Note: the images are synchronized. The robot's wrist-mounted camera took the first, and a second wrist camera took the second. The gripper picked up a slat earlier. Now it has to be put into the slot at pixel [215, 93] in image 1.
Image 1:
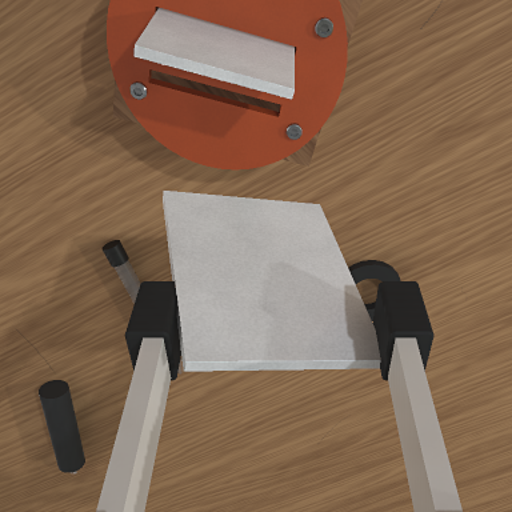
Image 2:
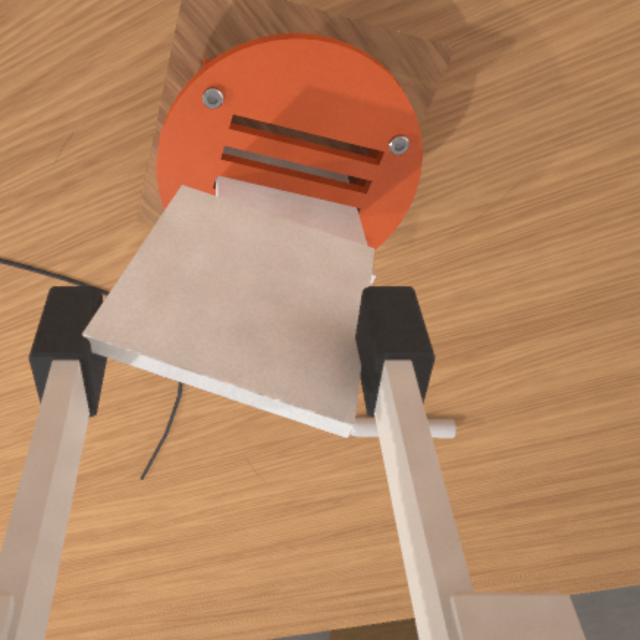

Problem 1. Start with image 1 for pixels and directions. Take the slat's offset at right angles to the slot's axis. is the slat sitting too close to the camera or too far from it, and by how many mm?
too far from the camera, 5 mm
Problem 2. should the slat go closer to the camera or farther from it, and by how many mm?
closer to the camera, 5 mm
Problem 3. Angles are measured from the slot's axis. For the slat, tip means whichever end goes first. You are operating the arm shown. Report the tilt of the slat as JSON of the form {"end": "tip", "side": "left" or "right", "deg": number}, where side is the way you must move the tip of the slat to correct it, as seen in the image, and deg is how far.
{"end": "tip", "side": "right", "deg": 13.7}
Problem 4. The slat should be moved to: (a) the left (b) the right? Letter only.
a
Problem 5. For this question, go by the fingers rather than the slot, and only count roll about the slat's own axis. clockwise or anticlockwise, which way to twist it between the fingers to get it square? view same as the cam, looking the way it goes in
anticlockwise
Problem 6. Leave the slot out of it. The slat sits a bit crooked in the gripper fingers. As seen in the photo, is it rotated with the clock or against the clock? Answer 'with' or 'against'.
with
